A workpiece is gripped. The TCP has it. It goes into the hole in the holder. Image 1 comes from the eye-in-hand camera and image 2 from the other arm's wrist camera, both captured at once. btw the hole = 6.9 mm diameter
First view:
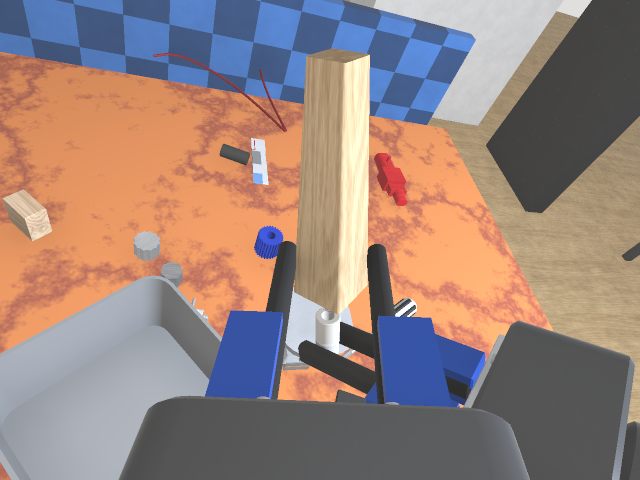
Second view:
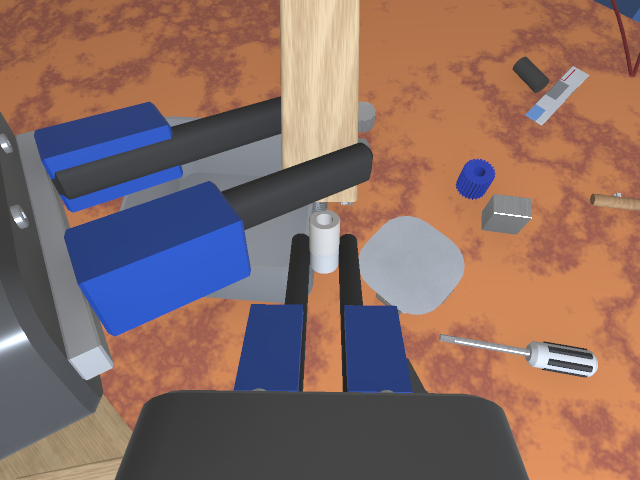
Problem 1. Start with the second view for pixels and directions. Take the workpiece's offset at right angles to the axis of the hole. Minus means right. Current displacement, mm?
1.8 mm

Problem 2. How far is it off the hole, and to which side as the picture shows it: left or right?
1.8 mm to the left

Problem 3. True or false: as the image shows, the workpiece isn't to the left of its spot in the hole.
False

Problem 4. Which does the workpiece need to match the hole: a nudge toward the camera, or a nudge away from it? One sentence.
It needs a nudge away from the camera.

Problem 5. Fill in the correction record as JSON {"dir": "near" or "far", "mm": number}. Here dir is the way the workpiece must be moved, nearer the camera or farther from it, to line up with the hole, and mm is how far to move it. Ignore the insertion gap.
{"dir": "far", "mm": 2.5}
